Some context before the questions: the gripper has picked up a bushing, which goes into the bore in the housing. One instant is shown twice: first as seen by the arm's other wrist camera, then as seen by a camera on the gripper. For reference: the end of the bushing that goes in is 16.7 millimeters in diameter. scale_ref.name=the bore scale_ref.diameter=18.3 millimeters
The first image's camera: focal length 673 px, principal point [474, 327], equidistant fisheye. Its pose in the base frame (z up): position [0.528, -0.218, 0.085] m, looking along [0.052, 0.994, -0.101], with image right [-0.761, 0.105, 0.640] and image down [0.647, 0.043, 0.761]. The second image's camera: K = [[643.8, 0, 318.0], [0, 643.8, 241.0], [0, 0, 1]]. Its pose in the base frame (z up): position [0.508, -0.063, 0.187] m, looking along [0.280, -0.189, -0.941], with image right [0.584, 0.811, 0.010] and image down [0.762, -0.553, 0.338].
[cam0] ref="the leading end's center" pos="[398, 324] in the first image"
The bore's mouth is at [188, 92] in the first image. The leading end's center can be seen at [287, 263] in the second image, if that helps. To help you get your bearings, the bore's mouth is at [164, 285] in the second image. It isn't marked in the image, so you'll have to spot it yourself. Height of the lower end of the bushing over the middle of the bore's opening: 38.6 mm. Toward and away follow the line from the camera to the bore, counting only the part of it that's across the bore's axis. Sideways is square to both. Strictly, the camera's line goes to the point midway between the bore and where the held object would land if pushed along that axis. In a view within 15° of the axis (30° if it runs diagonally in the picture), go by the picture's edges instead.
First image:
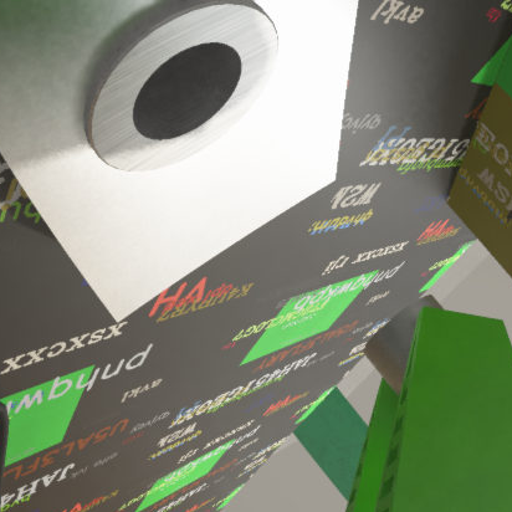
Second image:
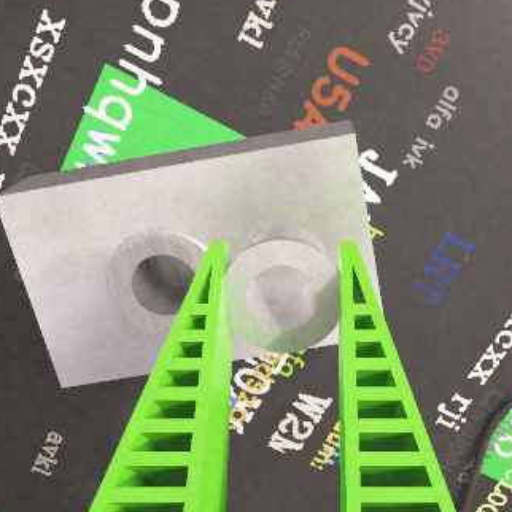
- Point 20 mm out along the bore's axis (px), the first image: [260, 188]
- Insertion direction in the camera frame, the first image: [-0.64, -0.76, 0.10]
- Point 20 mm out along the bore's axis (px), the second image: [147, 318]
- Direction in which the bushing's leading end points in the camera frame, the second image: [0.00, -0.34, 0.94]
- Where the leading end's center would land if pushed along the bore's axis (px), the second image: [292, 209]
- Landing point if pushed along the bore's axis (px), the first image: [279, 177]
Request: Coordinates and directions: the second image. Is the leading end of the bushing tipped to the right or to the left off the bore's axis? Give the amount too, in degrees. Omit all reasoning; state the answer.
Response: Right, 1°
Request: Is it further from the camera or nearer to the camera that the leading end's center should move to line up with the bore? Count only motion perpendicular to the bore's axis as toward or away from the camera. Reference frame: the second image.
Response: Further
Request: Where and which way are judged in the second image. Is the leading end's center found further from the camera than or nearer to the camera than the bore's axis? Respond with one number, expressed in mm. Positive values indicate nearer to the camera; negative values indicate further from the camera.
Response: 33
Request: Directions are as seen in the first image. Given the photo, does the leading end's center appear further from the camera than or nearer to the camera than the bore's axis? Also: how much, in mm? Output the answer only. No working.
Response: Further, 41 mm
